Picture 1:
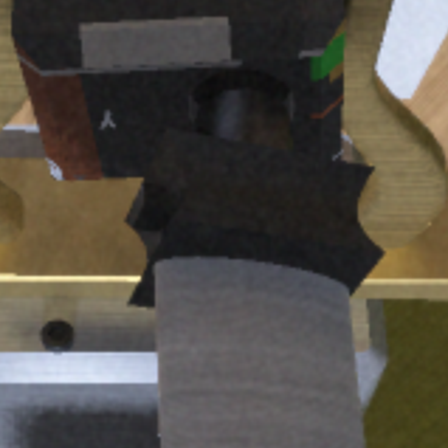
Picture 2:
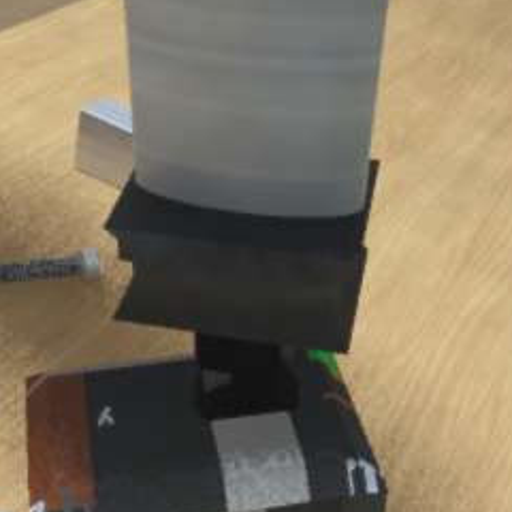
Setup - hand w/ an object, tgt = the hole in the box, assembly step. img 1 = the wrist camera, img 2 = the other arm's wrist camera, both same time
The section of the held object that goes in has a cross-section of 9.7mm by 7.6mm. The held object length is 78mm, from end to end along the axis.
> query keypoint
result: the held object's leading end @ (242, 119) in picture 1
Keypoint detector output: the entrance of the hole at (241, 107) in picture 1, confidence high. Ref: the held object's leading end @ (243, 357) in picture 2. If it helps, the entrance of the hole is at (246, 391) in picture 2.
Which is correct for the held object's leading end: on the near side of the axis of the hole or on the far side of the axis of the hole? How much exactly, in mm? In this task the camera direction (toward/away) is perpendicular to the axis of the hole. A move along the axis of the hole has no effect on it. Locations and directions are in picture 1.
1.7 mm to the near side

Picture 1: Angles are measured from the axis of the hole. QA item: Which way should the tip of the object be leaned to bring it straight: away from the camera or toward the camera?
The tip should be leaned 2.5° away from the camera.

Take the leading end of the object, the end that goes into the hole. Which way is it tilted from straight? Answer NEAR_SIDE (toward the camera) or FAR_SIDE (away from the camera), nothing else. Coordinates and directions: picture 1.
NEAR_SIDE

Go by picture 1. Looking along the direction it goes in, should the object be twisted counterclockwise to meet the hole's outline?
Yes.

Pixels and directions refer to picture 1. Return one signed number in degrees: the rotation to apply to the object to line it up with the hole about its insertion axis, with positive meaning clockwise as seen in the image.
-22.4
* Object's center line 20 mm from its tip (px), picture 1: (254, 289)
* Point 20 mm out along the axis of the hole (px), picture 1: (250, 268)
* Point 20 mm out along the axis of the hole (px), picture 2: (245, 217)
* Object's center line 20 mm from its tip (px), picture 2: (247, 180)
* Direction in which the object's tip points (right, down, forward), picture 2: [0.00, 0.72, 0.69]
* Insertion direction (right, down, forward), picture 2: [0.02, 0.75, 0.66]
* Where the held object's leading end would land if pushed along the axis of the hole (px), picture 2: (243, 380)
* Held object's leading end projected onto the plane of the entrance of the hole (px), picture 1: (241, 95)
